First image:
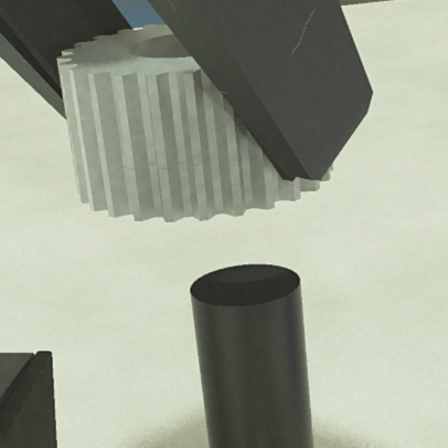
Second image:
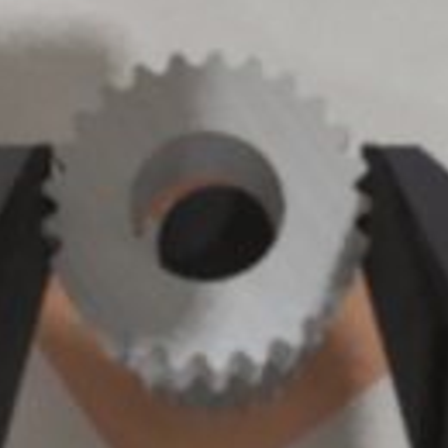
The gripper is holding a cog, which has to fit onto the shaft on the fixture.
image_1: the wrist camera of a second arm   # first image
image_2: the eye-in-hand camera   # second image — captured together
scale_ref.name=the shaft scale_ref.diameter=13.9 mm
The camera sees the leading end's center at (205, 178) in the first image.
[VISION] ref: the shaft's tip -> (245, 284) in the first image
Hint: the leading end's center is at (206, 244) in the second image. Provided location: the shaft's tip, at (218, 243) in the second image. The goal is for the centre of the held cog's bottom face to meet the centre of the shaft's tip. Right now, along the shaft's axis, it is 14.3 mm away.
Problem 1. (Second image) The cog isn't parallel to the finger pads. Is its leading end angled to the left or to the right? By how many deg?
0 degrees
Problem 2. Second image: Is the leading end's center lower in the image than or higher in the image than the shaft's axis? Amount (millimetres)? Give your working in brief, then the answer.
Leading end at (206, 244), shaft at (218, 243)
Gap along the axis ≈ 14.3 mm
Pushed straight on, it lands at (206, 272)
Its miss has a component of 28.9 px toward the bottom of the picture
Scale that way ≈ 8.68 px/mm
Offset = 28.9 / 8.68 = 3.3 mm
Final answer: lower, 3.3 mm
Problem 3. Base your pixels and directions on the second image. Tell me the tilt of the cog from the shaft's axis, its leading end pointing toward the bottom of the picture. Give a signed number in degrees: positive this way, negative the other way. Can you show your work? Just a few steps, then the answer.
Leading end at (206, 244)
10 mm back along its center line: (206, 220)
If it were straight, that would be at (206, 220)
The difference has a component of 0.0 px toward the top of the picture
At about 10.21 px/mm, that's 0.0 / 10.21 = 0.0 mm
Its upper end leans asin(0.0 / 10) = 0° that way
Final answer: 0
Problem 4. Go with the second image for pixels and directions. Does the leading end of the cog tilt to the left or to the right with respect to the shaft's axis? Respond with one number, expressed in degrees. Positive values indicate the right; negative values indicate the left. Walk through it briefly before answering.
Leading end at (206, 244)
10 mm back along its center line: (206, 220)
If it were straight, that would be at (206, 220)
The difference has a component of 0.3 px to the right
At about 10.51 px/mm, that's 0.3 / 10.51 = 0.0 mm
Its upper end leans asin(0.0 / 10) = 0° that way
Final answer: 0
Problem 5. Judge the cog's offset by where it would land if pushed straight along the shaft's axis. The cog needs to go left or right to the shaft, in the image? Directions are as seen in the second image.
Right
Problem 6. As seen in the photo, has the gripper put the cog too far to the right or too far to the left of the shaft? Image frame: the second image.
It has put it too far to the left.
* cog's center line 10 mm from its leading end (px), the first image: (196, 94)
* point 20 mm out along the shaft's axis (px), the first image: (229, 126)
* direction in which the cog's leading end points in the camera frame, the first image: [0.09, 0.89, 0.44]
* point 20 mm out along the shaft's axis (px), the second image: (220, 198)
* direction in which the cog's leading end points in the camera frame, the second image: [0.00, 0.27, 0.96]
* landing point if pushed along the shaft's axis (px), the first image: (218, 290)
